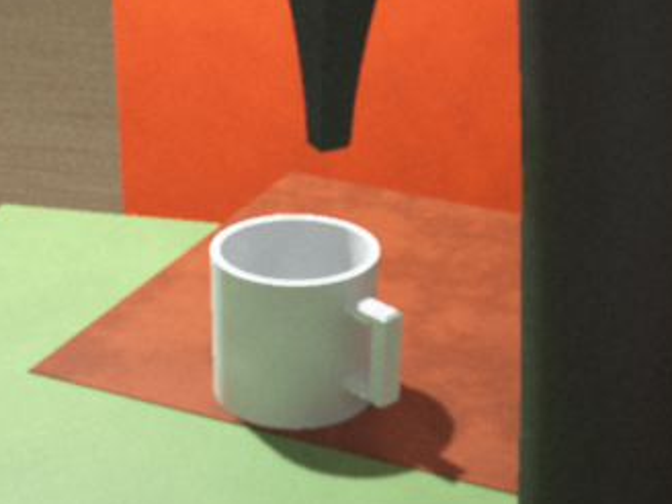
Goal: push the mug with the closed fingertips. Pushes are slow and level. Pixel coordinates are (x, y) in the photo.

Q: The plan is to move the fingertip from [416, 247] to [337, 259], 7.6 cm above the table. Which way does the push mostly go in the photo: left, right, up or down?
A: left

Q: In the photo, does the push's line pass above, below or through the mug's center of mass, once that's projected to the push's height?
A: Through it

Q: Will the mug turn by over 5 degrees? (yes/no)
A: no
